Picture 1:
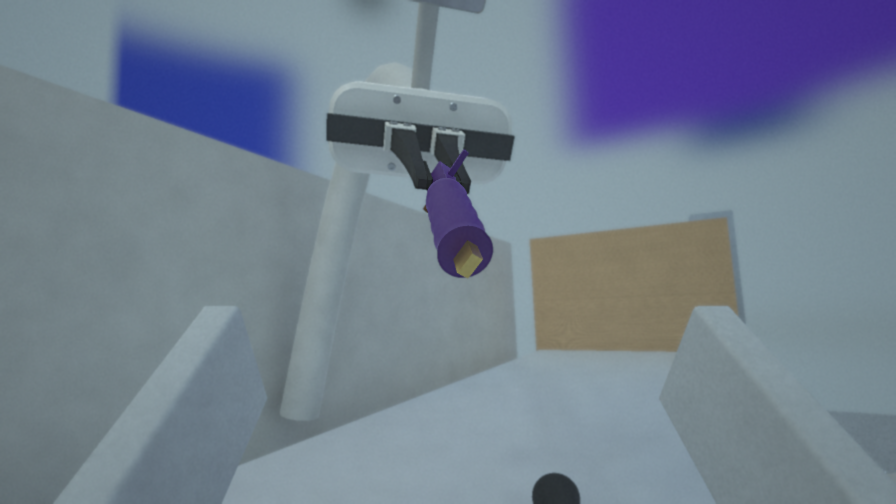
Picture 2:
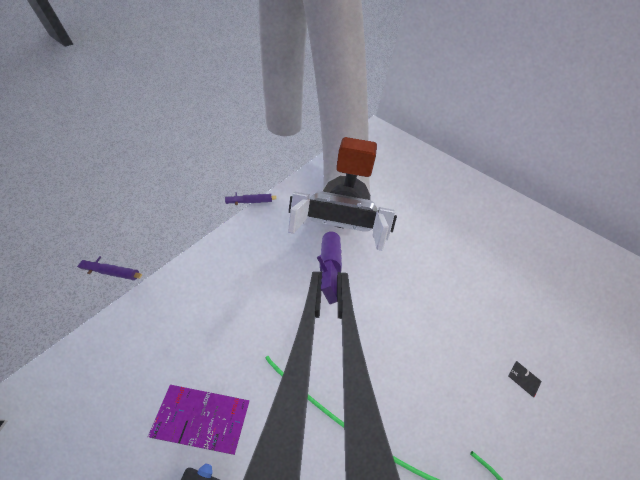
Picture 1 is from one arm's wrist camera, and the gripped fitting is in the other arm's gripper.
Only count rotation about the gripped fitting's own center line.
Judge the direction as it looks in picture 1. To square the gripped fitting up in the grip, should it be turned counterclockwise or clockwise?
counterclockwise
